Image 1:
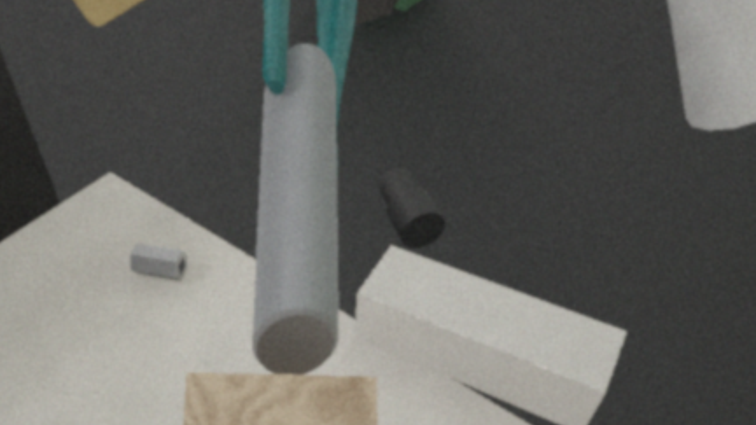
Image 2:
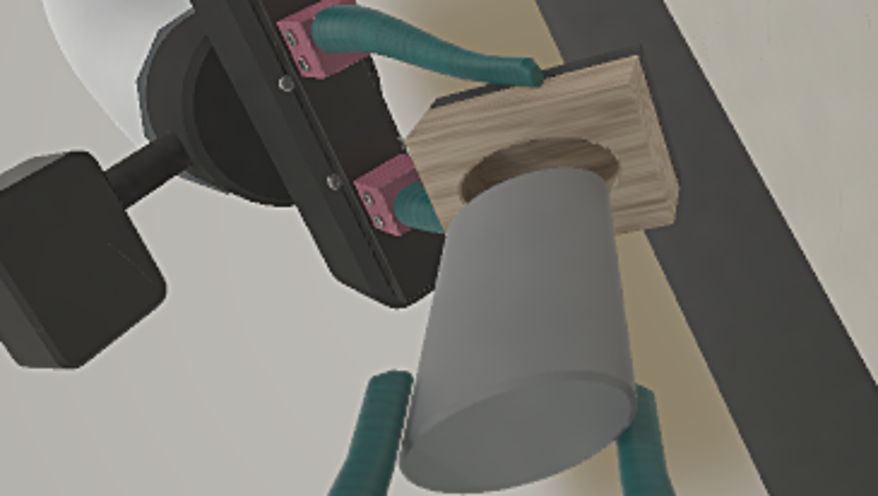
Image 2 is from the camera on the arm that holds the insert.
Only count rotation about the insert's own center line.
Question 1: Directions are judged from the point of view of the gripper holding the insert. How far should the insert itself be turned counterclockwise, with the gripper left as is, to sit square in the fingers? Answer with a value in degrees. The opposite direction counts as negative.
-27.2

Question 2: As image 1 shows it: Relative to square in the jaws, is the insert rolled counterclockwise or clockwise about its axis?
clockwise
